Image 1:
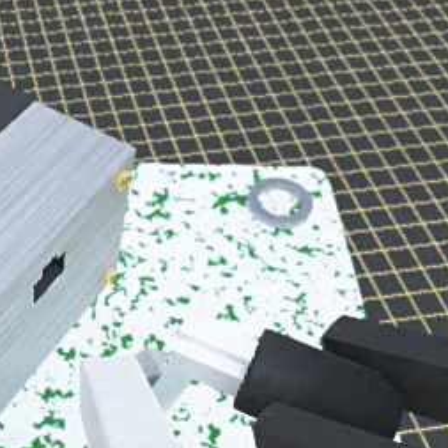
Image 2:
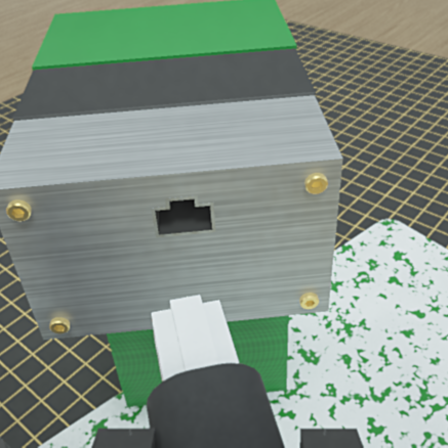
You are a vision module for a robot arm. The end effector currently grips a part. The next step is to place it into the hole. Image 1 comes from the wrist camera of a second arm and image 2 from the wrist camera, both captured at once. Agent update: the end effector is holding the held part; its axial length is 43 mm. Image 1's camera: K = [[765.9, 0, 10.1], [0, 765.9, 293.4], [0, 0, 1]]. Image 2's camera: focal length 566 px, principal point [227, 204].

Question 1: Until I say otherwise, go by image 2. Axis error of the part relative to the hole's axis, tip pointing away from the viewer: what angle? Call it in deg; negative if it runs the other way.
-1
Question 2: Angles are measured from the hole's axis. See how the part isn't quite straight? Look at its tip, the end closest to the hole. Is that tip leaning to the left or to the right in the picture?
Left
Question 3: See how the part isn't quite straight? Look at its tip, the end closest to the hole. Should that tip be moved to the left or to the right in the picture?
Right
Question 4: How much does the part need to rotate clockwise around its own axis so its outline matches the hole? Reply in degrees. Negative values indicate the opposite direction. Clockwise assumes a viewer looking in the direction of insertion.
-3
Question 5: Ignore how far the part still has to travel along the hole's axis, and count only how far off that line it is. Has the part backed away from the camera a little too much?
No
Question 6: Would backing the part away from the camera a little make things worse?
No
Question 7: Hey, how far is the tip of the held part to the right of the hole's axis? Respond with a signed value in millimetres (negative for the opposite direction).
0
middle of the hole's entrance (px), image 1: [49, 277]
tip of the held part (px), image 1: [177, 337]
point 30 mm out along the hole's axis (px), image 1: [166, 344]
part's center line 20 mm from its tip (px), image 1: [272, 377]
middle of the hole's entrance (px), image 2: [184, 220]
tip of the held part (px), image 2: [186, 318]
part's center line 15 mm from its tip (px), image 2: [204, 392]
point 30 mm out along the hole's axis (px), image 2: [188, 325]
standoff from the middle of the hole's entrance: 32 mm
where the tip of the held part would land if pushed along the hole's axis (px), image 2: [181, 205]
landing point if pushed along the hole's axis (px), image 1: [49, 265]
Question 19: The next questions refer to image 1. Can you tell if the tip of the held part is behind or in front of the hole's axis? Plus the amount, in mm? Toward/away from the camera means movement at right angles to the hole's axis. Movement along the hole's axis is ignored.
4 mm in front
